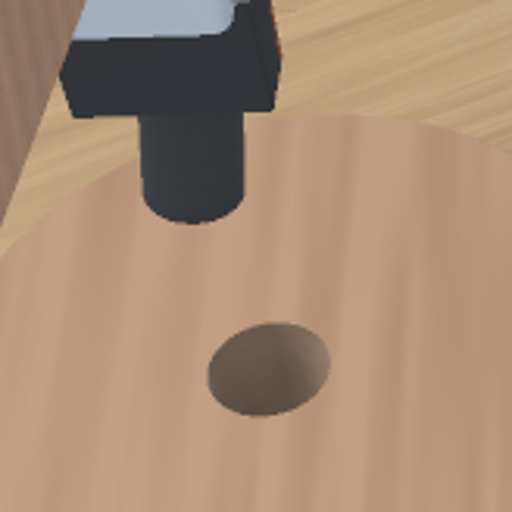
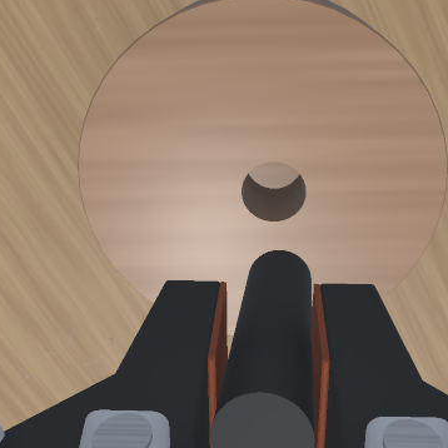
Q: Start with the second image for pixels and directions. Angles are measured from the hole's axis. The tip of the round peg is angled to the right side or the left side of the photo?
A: It is angled to the right side.

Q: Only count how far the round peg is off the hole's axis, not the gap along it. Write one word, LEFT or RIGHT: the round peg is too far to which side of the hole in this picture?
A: RIGHT

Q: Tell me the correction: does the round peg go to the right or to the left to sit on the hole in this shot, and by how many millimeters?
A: To the left, 1.1 millimeters

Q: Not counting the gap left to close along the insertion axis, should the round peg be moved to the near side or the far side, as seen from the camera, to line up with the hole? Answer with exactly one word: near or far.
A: near

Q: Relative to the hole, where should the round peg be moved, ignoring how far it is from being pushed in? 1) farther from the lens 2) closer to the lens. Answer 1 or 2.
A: 2

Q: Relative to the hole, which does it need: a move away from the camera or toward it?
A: toward

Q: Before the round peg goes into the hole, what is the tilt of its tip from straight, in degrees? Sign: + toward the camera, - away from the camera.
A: -7.6°

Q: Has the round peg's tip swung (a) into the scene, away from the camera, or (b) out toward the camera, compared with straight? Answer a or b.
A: a

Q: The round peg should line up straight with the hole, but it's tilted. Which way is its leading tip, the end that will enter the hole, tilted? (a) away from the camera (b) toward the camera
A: a
